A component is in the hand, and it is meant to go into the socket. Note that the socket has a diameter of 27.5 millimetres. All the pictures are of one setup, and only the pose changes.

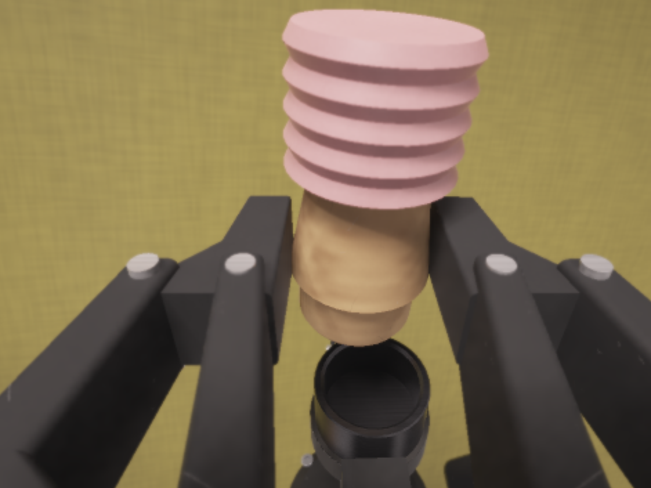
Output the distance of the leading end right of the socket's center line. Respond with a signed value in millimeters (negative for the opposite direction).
-5.8
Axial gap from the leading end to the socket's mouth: 29.4 mm

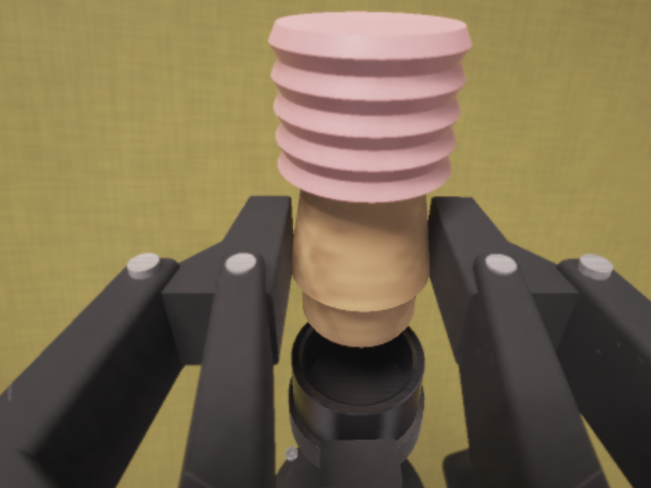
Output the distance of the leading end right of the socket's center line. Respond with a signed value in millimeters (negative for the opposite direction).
-0.4
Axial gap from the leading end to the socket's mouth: 10.5 mm

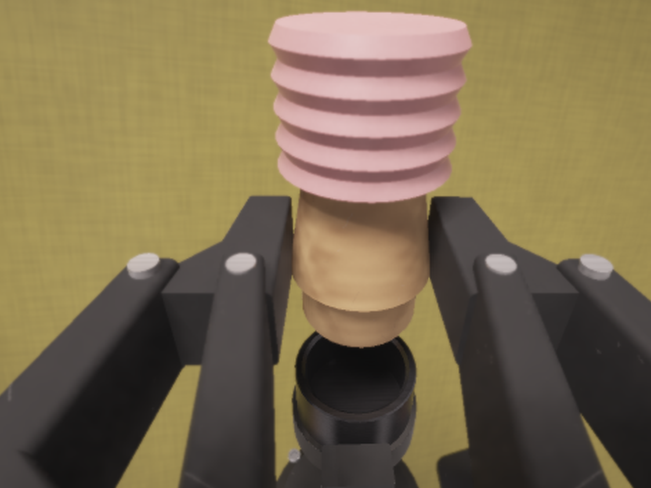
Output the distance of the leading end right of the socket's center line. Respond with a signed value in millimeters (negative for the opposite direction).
0.0
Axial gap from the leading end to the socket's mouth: 21.6 mm

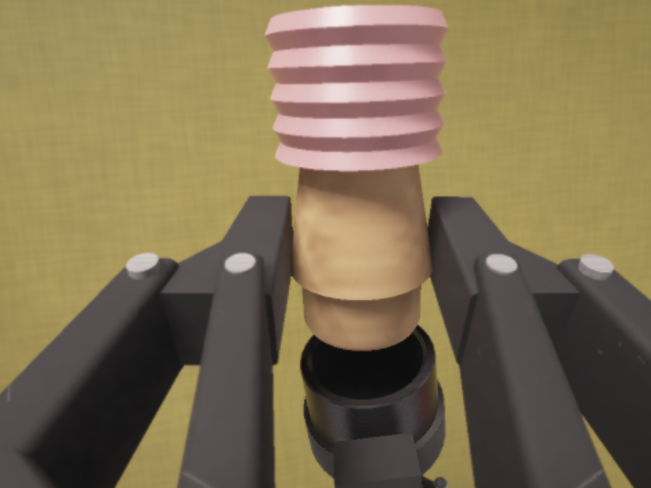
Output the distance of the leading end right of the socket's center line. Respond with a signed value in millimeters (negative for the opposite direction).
0.0
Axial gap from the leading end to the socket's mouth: 10.9 mm

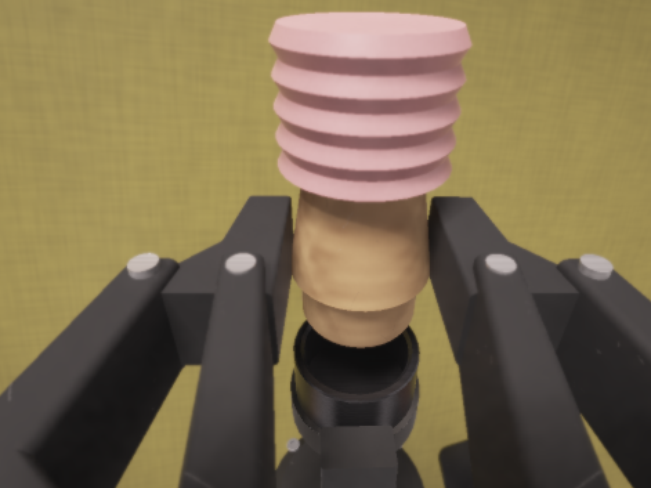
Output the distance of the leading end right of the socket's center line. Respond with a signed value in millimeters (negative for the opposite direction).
0.0
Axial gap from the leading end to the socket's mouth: 13.9 mm

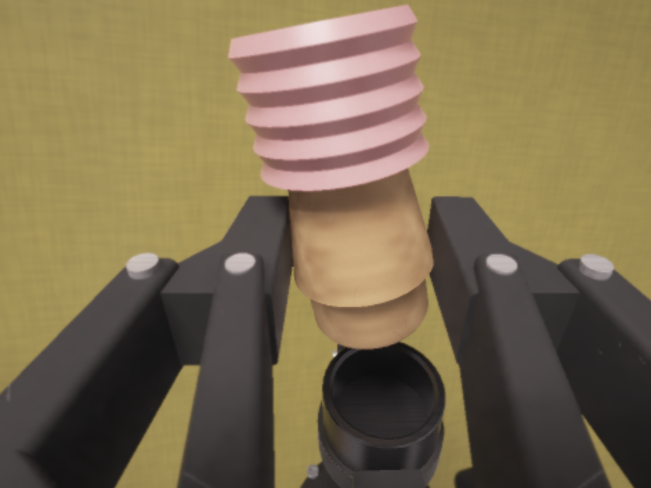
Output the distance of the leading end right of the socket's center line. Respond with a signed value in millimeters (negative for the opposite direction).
-4.6
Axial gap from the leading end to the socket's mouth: 26.4 mm

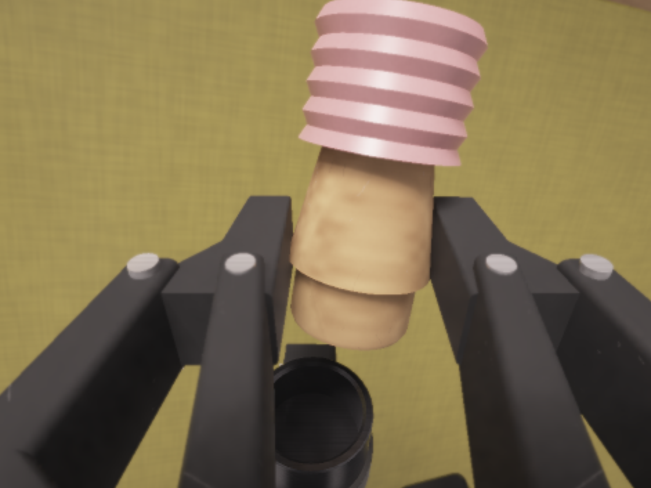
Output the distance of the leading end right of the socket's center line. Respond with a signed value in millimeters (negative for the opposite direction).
+7.2
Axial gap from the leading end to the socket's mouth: 33.1 mm

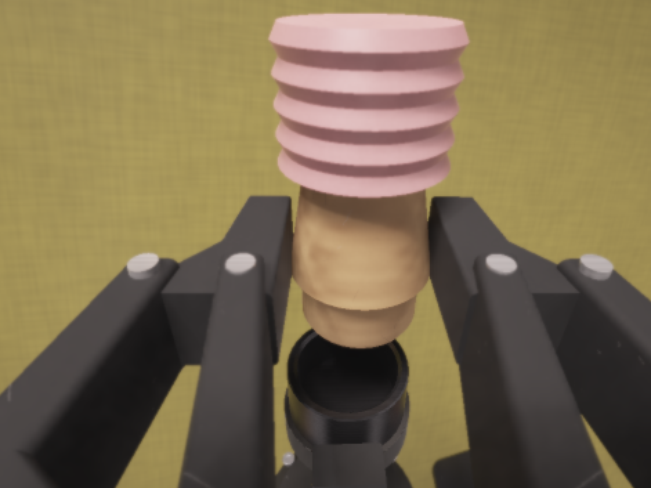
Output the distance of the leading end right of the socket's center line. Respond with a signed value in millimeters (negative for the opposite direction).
+2.2
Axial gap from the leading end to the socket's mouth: 21.0 mm
